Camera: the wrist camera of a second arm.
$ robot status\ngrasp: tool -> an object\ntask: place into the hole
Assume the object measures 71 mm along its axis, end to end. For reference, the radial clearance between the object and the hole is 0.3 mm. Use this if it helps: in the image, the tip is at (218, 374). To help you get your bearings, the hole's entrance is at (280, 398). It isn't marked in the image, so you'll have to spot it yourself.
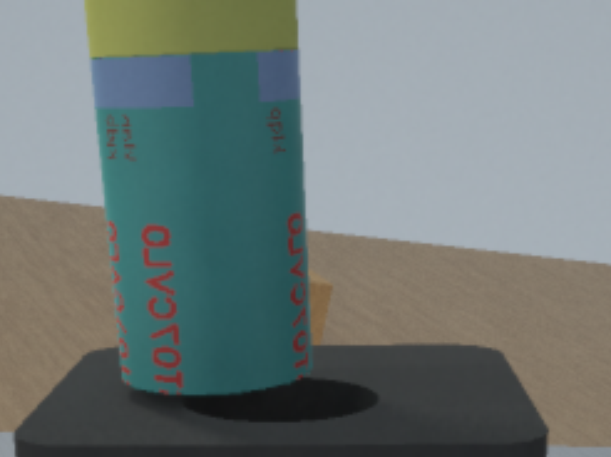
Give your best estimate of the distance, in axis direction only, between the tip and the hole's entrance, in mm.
2
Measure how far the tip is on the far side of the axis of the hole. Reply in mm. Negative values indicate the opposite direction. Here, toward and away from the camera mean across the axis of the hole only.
4
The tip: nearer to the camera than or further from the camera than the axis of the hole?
Further
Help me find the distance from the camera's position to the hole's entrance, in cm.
14.3 cm
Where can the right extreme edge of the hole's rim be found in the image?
(378, 396)
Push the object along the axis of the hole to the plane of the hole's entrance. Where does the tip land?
(218, 391)
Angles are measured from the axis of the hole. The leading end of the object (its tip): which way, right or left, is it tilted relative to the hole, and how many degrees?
Right, 2.0°
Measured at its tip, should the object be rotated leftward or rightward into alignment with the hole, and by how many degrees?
Leftward, 2.0°
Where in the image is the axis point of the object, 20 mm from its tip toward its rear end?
(204, 186)
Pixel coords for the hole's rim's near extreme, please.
(283, 422)
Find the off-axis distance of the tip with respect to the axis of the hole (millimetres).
8
